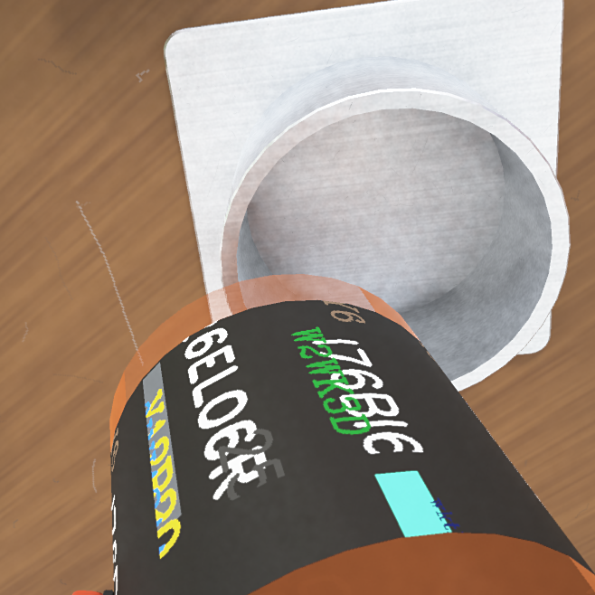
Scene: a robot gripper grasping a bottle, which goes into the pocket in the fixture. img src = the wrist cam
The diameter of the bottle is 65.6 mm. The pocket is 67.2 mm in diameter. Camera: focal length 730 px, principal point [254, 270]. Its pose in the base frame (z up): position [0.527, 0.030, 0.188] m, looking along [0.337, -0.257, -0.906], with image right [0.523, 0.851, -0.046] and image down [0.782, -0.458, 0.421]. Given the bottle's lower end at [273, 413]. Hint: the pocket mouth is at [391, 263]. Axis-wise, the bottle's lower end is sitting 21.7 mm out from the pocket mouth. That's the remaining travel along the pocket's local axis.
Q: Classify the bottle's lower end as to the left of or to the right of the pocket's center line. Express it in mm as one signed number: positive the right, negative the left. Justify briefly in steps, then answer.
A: Leading end at [273, 413], pocket at [391, 263]
Gap along the axis ≈ 21.7 mm
Pushed straight in, it lands at [275, 357]
Its miss has a component of 125.8 px to the left
Scale that way ≈ 4.5 px/mm
Offset = 125.8 / 4.5 = 28.0 mm
So: -28.0
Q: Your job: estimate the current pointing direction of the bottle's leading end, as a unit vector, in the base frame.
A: [-0.14, -0.19, -0.97]
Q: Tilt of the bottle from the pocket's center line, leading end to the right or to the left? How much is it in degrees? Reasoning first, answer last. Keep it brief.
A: Leading end at [273, 413]
30 mm back along its center line: [310, 522]
If it were straight, that would be at [268, 521]
The difference has a component of 41.0 px to the right
At about 5.95 px/mm, that's 41.0 / 5.95 = 6.9 mm
Its back end leans asin(6.9 / 30) = 13° that way, so its leading end points to the left
So: left, 13°
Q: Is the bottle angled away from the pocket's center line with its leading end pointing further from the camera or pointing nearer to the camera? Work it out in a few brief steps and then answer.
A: If it were straight, the bottle would be seen about 36° from end-on
It's seen about 39° from end-on
Its back end leans 39 - 36 = 3° further from the camera, so its leading end points nearer to the camera
So: nearer
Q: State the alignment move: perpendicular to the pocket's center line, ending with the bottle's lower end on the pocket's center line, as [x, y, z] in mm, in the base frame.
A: [-7.6, 33.9, 0.0]
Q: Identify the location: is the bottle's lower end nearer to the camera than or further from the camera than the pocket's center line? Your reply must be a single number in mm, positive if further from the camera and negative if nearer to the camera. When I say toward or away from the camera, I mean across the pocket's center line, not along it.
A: 20.6
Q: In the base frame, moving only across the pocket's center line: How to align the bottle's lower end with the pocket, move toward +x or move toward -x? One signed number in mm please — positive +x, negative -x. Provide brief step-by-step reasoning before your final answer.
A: Move to the right ≈ 28.0 mm, along [0.40, 0.92, 0.00]
Move further from the camera ≈ -20.6 mm, along [0.92, -0.40, 0.00]
x: 28.0 × 0.4 + -20.6 × 0.92 = -7.8 mm
So: -7.8
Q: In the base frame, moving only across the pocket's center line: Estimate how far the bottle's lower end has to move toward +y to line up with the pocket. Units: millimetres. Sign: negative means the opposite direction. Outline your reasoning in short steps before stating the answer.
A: Move to the right ≈ 28.0 mm, along [0.40, 0.92, 0.00]
Move further from the camera ≈ -20.6 mm, along [0.92, -0.40, 0.00]
y: 28.0 × 0.92 + -20.6 × -0.4 = 34.0 mm
So: 34.0
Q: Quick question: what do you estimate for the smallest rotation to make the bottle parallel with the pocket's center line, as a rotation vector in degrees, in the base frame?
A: [11, -8, 0]
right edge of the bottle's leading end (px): [415, 379]
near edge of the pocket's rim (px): [382, 109]
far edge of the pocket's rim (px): [400, 393]
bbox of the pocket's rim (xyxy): [236, 108, 551, 393]
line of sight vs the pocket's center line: 26°
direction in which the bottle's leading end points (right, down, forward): [-0.19, -0.44, 0.88]
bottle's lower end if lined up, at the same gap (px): [406, 311]
